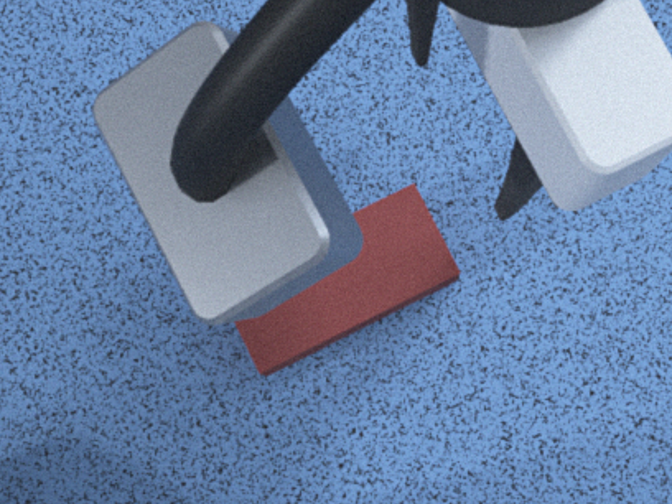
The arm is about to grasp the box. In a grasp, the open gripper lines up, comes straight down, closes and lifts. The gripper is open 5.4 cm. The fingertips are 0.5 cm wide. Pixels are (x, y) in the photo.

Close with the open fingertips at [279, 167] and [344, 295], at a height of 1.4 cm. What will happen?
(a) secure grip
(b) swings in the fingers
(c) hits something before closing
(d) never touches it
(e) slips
c
